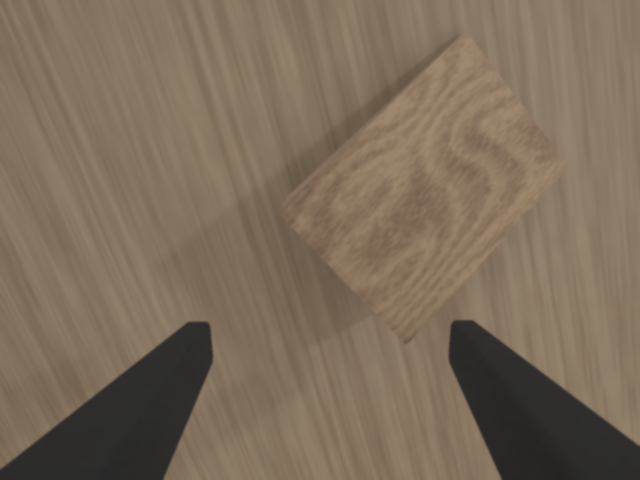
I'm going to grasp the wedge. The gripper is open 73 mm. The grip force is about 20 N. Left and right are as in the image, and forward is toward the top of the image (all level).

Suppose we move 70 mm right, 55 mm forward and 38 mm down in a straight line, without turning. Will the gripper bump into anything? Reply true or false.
true
